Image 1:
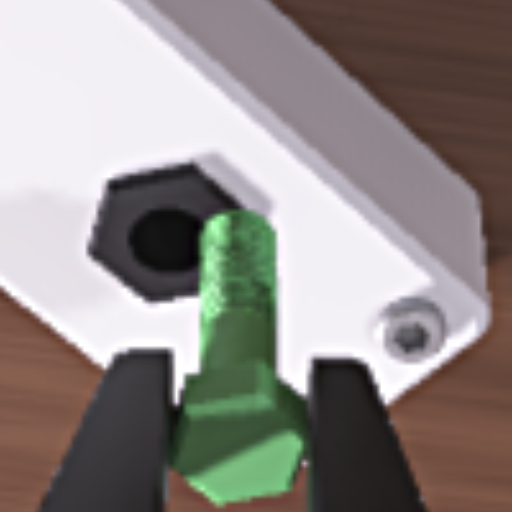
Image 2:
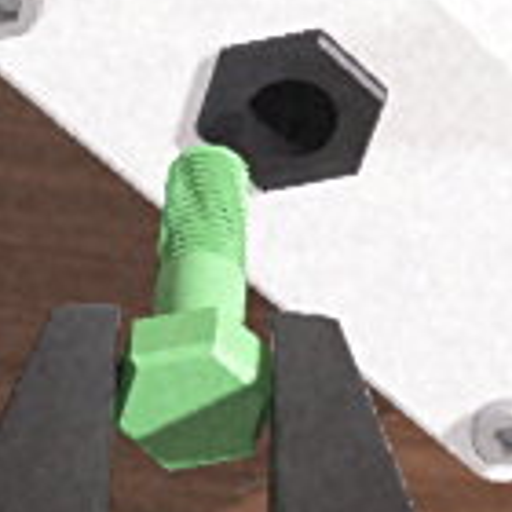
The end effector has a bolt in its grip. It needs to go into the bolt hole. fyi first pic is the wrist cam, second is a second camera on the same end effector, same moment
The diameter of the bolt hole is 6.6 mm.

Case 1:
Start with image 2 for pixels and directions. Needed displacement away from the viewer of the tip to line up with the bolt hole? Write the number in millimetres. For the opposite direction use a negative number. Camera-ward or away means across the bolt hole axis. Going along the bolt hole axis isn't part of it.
-2.8
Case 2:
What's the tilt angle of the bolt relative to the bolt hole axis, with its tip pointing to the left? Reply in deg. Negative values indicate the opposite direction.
-1
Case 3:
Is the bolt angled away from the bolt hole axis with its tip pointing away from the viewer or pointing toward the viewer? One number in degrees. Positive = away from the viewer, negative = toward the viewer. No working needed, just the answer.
1
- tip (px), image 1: (240, 237)
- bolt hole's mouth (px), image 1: (169, 241)
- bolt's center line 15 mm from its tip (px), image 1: (239, 356)
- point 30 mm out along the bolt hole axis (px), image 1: (150, 484)
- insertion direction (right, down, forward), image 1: [-0.04, -0.62, 0.79]
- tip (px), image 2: (208, 178)
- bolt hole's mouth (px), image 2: (291, 118)
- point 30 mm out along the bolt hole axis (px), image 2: (293, 388)
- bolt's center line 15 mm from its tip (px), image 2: (199, 306)
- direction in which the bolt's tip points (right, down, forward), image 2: [-0.02, -0.60, 0.80]
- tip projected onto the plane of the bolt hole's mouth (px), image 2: (209, 151)
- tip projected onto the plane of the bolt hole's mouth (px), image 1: (241, 213)
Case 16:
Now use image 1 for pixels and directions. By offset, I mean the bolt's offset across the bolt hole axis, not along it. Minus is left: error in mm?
5.6 mm
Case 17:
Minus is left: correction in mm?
-5.6 mm
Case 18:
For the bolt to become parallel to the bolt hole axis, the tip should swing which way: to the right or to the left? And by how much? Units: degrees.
1 degree right
